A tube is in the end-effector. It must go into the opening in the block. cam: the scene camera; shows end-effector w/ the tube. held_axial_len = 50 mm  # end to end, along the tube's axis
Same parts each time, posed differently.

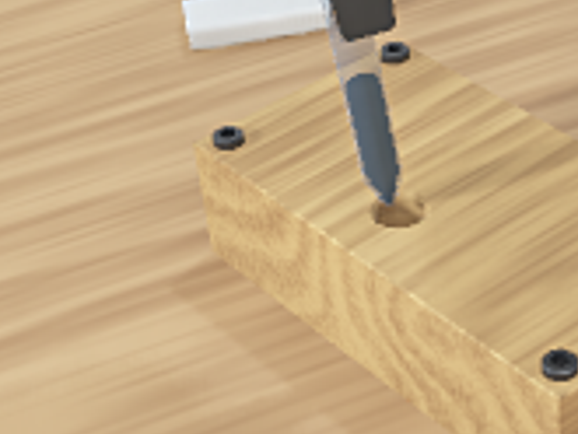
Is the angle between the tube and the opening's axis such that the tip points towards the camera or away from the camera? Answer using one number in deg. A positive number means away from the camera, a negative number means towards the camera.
-1
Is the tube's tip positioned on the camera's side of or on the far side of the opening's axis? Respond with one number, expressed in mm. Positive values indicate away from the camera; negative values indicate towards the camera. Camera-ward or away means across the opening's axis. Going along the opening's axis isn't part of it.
0.9
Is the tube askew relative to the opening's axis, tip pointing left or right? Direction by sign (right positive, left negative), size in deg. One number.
6
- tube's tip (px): (389, 204)
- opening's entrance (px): (399, 209)
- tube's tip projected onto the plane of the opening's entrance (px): (389, 207)

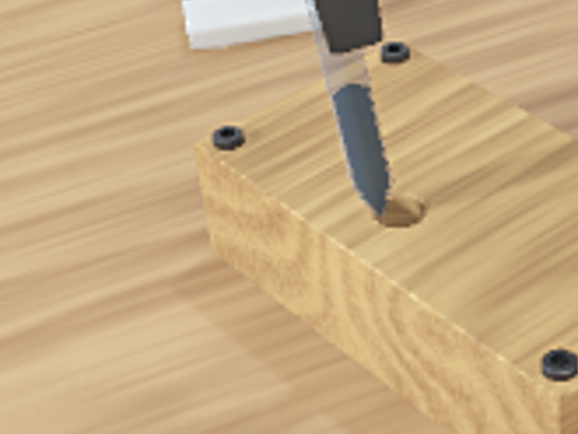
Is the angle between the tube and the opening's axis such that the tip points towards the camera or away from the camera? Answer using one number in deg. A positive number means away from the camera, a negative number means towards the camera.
0
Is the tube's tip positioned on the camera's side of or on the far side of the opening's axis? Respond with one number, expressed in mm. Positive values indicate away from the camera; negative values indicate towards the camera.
-1.1
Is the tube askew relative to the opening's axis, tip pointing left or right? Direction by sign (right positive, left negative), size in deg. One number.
7
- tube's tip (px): (380, 213)
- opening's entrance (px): (399, 209)
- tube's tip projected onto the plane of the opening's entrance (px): (380, 214)

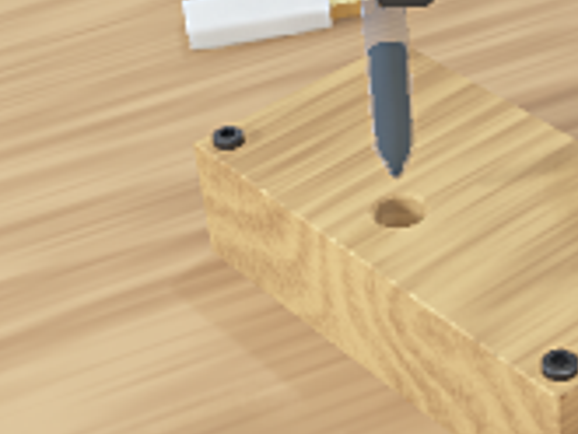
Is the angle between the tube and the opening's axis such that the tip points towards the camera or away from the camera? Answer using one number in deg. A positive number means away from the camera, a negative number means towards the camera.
0
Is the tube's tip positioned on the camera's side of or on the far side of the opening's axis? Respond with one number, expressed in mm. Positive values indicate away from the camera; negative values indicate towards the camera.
0.1
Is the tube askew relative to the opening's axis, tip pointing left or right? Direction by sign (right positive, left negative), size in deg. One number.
0
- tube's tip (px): (397, 176)
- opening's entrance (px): (399, 209)
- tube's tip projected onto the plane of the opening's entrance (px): (399, 209)

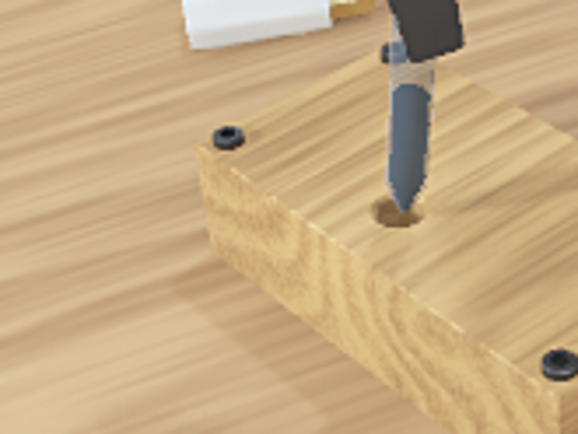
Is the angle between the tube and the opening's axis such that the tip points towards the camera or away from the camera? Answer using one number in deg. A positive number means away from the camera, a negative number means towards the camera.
6
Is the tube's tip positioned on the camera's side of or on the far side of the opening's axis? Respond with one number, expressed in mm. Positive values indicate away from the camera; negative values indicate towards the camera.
-4.2
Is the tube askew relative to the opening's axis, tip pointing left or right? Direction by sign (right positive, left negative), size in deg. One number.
-6
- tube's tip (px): (404, 210)
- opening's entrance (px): (399, 209)
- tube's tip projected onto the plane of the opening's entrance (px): (405, 221)

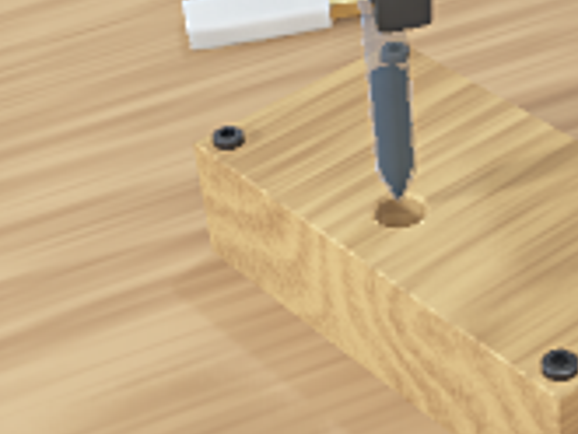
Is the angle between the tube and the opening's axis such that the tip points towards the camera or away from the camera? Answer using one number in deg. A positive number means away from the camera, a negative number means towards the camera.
0
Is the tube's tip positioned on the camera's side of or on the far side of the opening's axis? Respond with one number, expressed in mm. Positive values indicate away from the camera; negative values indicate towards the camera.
0.0
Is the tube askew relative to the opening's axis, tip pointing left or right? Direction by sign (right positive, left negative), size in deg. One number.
0
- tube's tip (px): (399, 198)
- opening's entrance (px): (399, 209)
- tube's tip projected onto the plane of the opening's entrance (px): (399, 209)

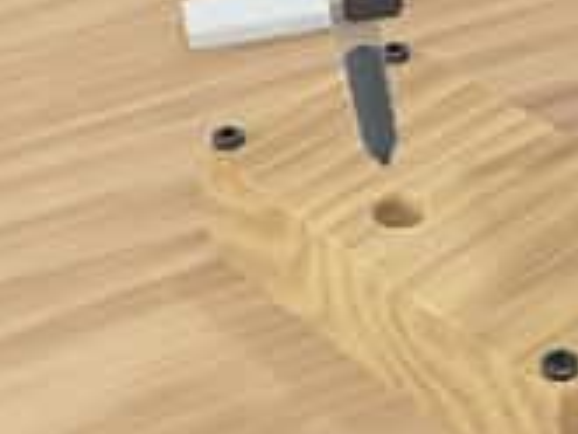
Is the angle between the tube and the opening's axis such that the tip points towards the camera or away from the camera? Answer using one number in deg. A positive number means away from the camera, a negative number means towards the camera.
9
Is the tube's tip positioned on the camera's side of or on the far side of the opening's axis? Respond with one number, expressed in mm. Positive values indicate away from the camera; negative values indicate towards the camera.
4.6
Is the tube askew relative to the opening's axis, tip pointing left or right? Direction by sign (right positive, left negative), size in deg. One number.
5
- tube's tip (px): (385, 165)
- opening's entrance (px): (399, 209)
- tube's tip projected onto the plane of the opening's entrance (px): (388, 196)

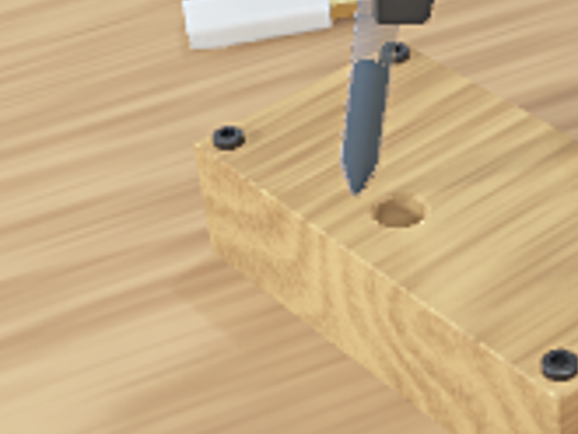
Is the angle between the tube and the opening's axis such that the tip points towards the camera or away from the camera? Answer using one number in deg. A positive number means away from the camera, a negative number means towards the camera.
-2
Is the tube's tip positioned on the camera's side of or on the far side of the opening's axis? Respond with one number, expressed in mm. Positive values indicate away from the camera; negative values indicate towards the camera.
2.6
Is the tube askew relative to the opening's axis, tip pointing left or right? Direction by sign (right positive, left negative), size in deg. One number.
-11
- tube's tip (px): (355, 194)
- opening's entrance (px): (399, 209)
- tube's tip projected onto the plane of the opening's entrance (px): (356, 206)
